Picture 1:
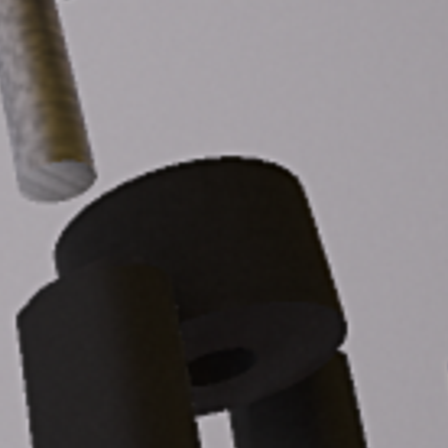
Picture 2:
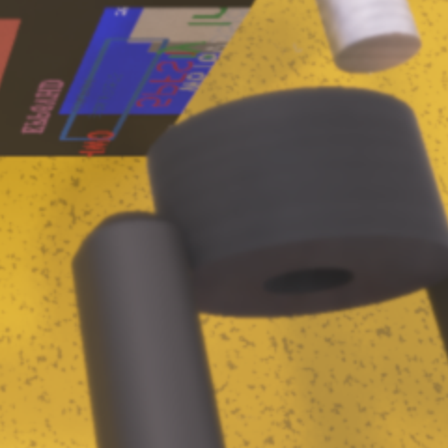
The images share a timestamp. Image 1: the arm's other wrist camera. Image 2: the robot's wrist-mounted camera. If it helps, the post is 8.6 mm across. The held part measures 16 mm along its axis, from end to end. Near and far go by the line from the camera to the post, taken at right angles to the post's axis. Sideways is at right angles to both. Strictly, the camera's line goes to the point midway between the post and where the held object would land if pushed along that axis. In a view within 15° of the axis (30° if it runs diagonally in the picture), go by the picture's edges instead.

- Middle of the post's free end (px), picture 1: [57, 182]
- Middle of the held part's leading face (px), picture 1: [180, 230]
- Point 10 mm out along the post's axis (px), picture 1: [73, 266]
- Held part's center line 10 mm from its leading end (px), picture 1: [202, 314]
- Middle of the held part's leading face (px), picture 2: [275, 143]
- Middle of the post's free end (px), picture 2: [377, 53]
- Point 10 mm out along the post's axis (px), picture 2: [403, 135]
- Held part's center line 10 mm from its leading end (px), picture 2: [295, 227]
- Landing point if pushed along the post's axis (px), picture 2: [262, 91]
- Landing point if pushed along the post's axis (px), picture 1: [166, 175]
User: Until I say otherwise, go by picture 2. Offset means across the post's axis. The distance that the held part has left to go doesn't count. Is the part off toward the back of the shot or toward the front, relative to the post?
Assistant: Toward the back
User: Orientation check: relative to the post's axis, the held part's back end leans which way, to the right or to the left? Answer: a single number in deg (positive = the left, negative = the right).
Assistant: 1
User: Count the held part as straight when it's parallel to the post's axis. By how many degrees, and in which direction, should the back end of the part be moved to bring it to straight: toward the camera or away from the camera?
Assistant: 2°, toward the camera
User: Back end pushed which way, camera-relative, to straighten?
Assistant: Toward the camera.
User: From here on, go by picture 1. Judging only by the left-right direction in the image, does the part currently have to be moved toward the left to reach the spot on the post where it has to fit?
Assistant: Yes
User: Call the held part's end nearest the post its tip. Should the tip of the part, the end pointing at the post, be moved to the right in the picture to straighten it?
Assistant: Yes
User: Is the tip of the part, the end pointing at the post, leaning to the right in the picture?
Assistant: No
